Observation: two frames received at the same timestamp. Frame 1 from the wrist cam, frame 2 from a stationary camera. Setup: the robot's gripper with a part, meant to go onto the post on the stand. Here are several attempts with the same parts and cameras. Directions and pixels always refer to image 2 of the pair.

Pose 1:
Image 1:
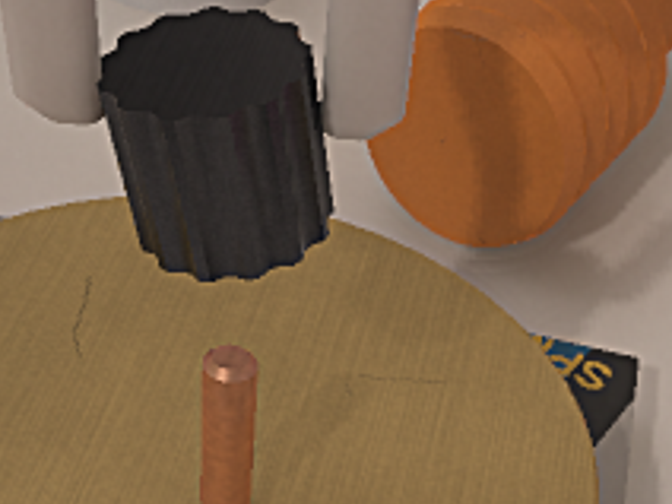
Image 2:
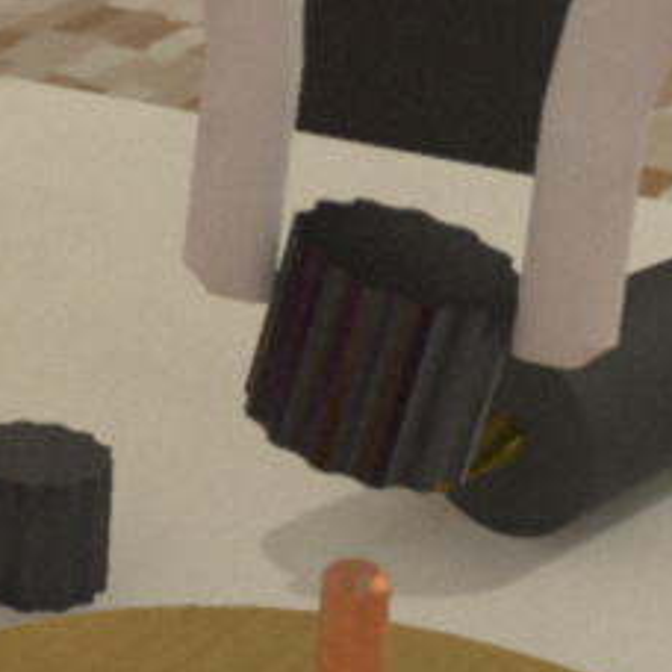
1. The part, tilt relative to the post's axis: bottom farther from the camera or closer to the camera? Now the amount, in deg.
Farther, 3.3 degrees
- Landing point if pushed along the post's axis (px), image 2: x=344, y=585
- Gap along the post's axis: 12.5 mm

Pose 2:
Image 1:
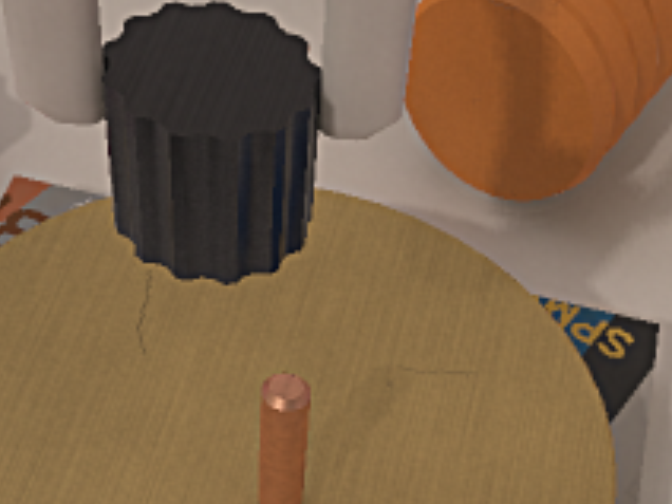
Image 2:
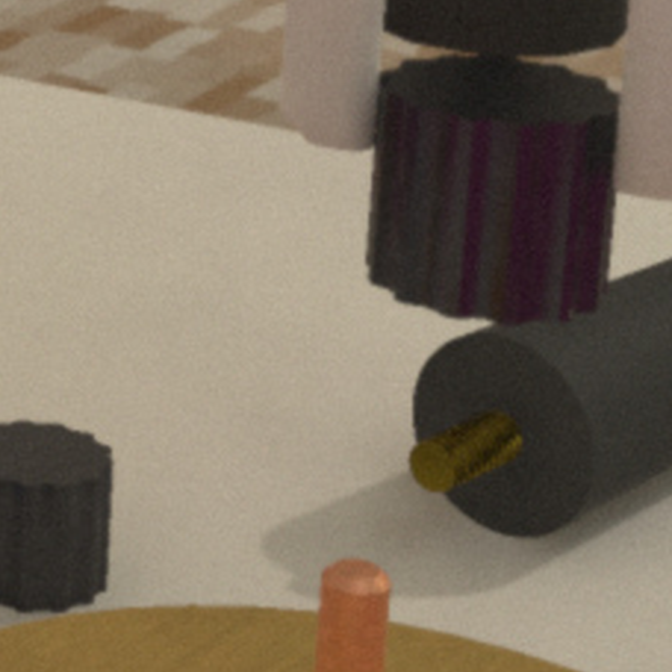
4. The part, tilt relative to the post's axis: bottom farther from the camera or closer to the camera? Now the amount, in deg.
0.0 degrees
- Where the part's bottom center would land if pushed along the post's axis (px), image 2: x=458, y=582
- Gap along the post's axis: 24.0 mm

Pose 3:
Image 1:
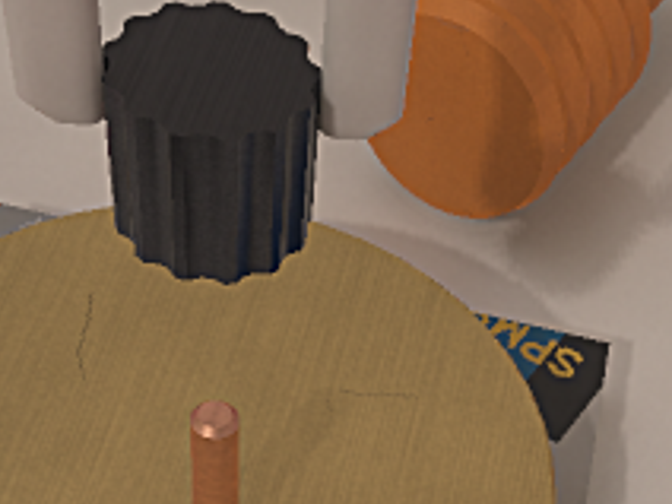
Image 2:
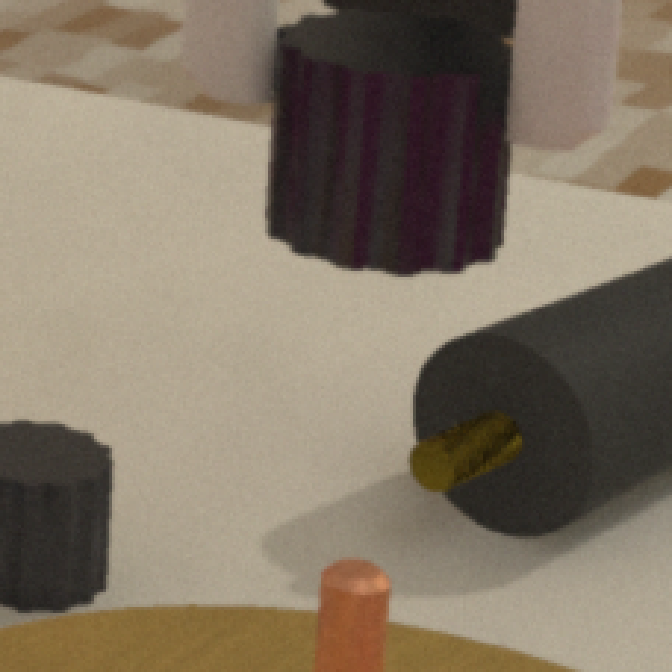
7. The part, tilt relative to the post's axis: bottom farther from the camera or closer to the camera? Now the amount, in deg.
0.0 degrees
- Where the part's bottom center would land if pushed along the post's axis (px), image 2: x=356, y=568
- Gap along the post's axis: 26.8 mm

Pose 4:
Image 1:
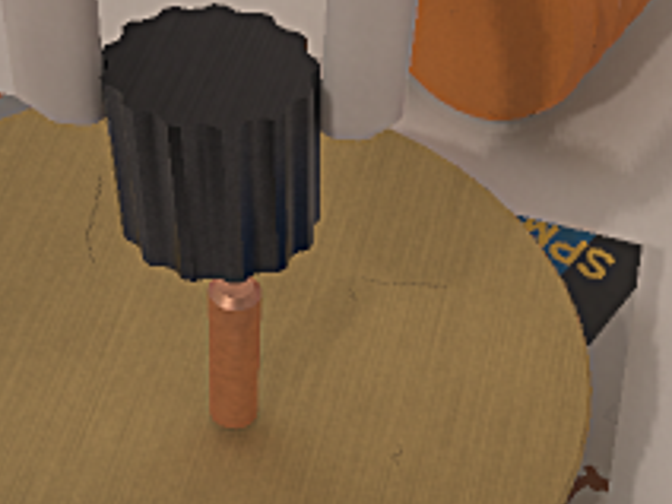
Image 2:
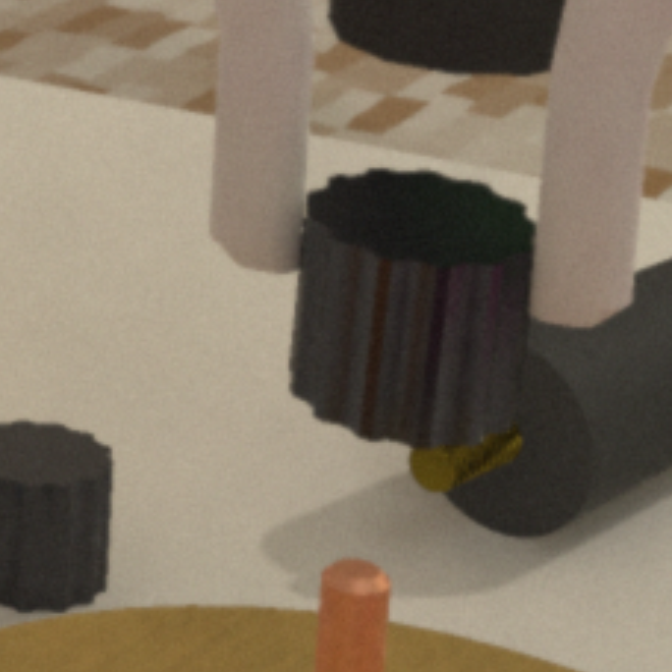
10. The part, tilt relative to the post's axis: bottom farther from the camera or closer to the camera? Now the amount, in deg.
Farther, 5.6 degrees
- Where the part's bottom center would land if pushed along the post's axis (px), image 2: x=389, y=547
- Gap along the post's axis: 12.8 mm

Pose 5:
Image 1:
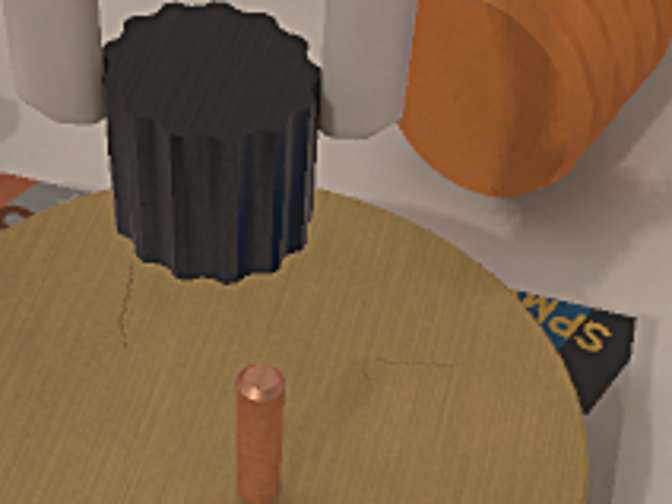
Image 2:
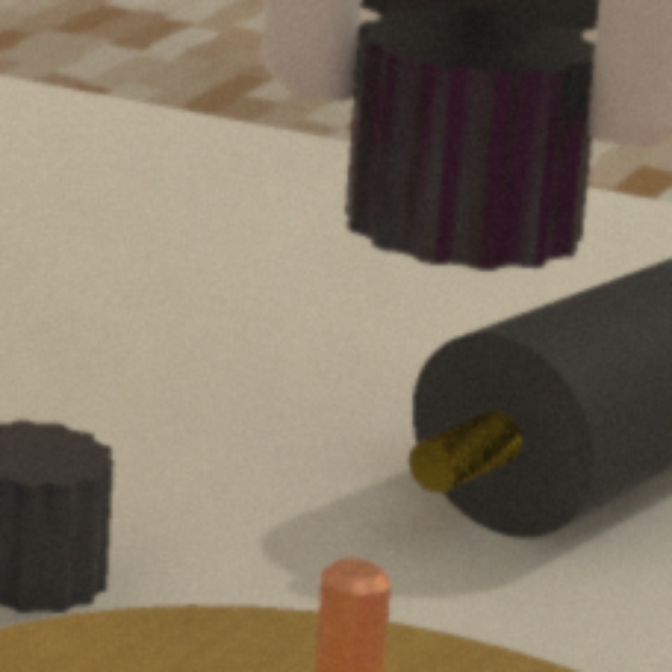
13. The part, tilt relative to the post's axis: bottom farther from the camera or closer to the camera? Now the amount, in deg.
0.0 degrees
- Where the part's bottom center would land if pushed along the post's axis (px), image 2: x=434, y=556
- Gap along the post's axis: 26.4 mm
